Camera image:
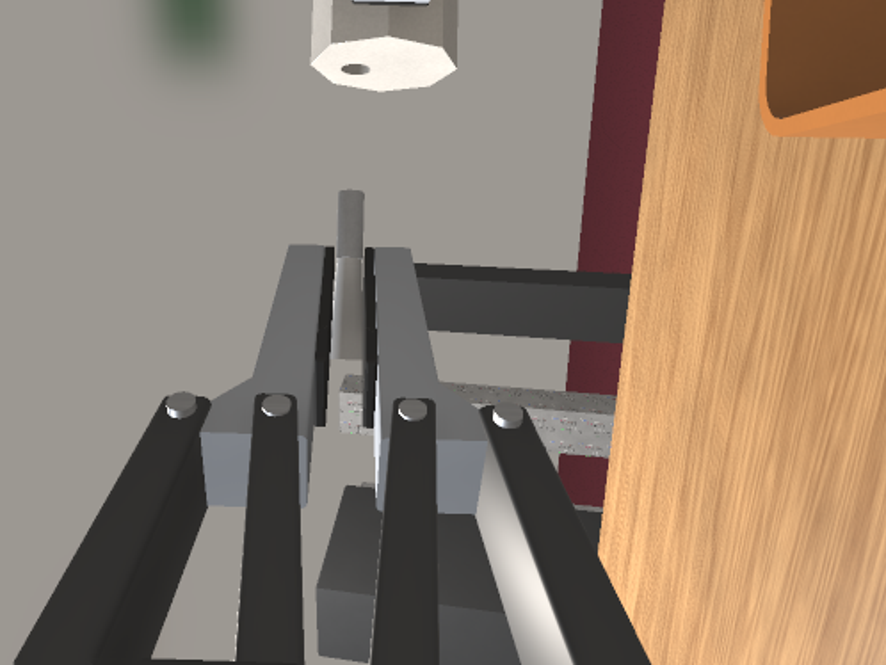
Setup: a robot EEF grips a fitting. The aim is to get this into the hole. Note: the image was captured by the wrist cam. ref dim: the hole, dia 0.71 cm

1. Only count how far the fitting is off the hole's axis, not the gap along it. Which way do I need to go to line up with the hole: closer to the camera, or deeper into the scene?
Closer to the camera.

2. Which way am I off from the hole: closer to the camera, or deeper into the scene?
Deeper into the scene.
